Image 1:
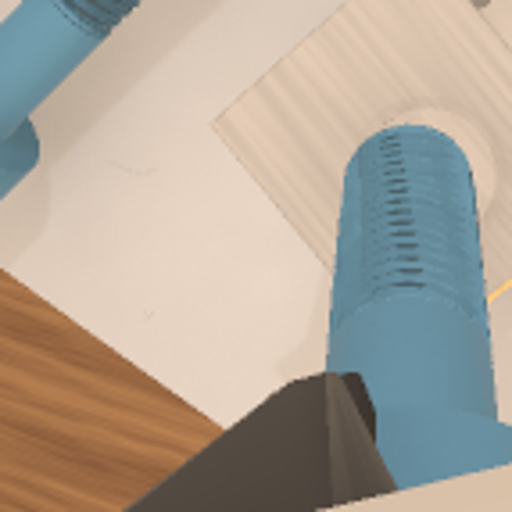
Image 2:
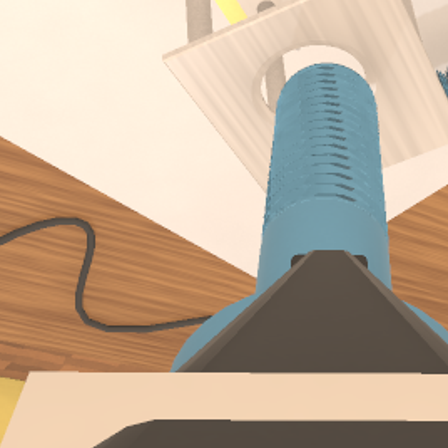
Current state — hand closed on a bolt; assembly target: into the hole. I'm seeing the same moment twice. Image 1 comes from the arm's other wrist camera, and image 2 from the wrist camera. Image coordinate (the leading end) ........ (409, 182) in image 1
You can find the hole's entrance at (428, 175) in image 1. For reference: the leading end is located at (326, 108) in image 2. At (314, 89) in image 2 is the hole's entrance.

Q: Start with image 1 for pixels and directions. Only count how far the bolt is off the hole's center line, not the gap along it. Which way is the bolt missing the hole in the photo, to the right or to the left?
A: It's missing it to the left.
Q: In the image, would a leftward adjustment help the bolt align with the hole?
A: No
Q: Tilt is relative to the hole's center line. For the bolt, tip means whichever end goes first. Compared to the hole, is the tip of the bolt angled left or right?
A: Left.
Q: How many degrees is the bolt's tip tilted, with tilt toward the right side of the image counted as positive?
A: -12°
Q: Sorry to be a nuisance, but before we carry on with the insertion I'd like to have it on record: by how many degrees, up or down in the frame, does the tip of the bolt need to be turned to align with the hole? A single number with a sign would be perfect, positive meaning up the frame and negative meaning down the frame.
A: -17°
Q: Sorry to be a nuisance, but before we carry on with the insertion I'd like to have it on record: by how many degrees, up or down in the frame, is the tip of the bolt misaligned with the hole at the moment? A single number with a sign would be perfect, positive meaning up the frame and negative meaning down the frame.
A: +17°
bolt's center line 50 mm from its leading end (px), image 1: (409, 358)
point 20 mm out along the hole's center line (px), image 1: (399, 192)
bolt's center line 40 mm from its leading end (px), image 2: (325, 213)
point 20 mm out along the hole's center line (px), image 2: (326, 164)
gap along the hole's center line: 5 mm
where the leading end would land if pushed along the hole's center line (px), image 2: (323, 89)
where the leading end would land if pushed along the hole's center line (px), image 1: (416, 177)
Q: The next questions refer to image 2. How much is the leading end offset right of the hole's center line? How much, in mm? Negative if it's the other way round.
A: 2
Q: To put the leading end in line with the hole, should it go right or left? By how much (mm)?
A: left, 2 mm
